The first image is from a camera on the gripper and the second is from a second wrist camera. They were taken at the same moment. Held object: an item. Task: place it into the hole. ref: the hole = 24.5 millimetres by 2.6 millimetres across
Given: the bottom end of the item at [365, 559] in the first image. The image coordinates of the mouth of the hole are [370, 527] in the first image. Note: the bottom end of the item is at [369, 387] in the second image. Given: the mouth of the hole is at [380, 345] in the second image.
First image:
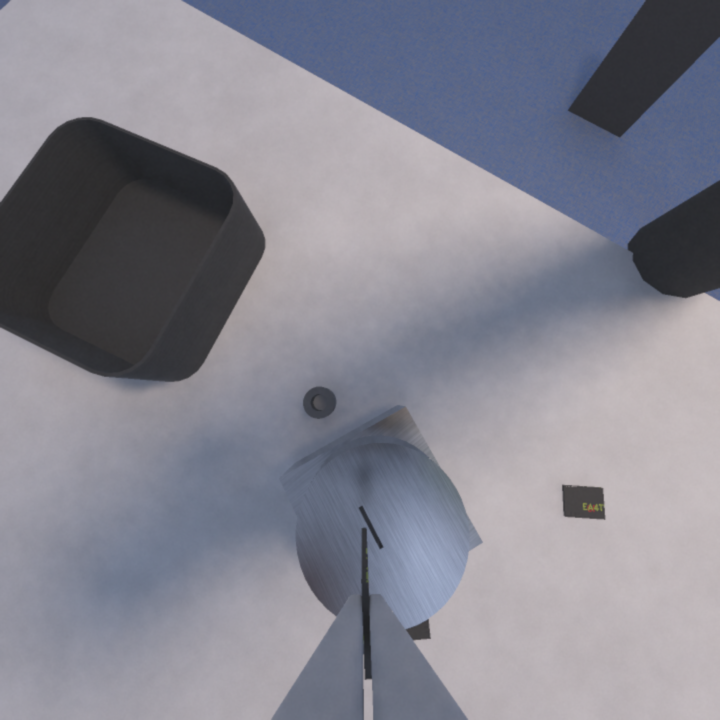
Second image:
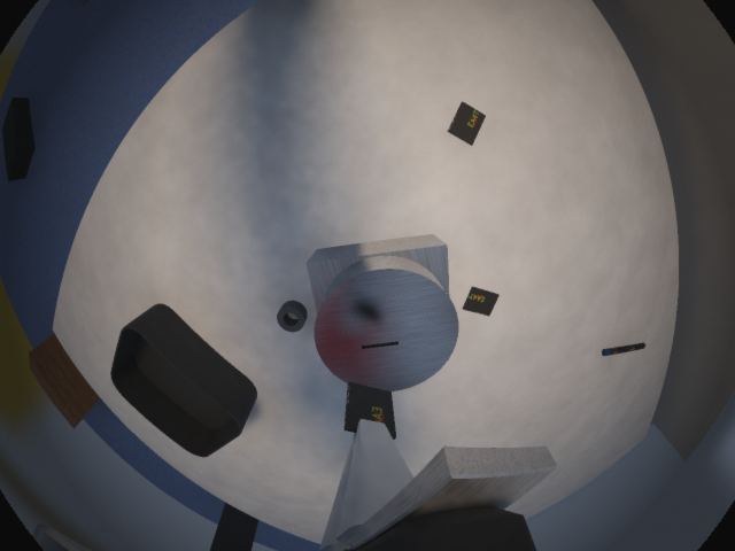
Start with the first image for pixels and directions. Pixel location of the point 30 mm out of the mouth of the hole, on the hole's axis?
[373, 561]
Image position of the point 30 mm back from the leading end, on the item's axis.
[366, 624]
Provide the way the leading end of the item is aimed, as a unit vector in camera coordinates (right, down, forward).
[0.01, 0.14, 0.99]
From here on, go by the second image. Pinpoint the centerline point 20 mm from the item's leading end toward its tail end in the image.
[370, 415]
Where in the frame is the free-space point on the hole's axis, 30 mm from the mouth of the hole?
[382, 374]
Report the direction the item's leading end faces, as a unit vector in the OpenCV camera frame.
[-0.01, -0.32, 0.95]
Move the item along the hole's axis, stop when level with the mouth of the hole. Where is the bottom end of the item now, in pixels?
[369, 346]
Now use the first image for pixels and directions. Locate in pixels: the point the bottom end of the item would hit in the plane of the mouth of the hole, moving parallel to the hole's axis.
[364, 514]
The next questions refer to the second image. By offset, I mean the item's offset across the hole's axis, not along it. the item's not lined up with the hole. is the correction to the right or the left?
to the right
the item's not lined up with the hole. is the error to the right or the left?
to the left
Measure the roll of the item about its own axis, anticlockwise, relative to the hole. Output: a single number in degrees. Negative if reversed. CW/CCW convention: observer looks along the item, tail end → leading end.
-27
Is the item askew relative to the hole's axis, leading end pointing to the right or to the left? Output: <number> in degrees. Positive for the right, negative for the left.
0
